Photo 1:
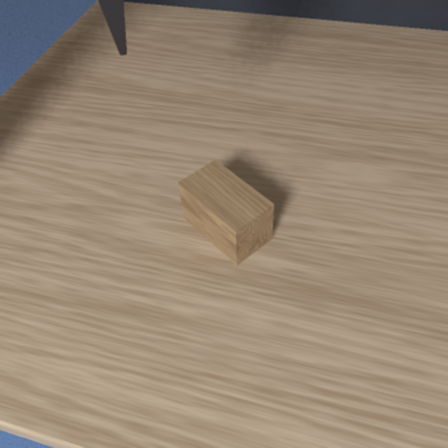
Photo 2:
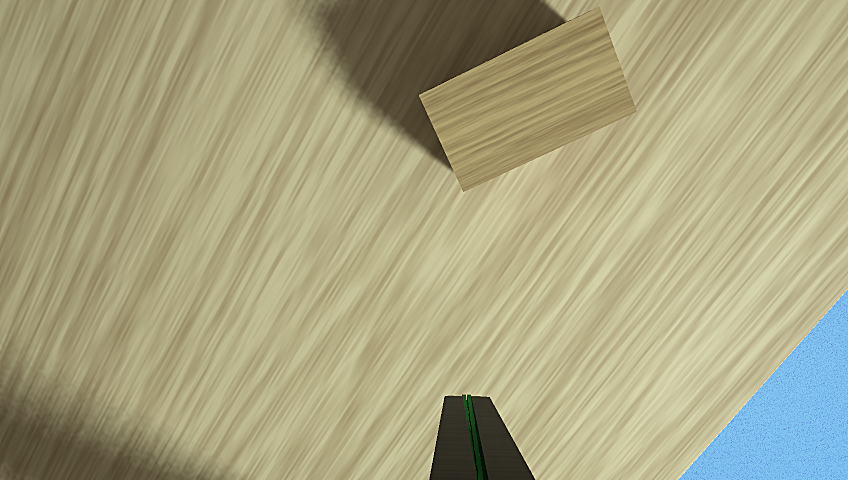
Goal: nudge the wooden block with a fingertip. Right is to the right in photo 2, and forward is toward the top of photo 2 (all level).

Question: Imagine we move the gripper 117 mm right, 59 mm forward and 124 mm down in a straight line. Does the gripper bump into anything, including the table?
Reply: No
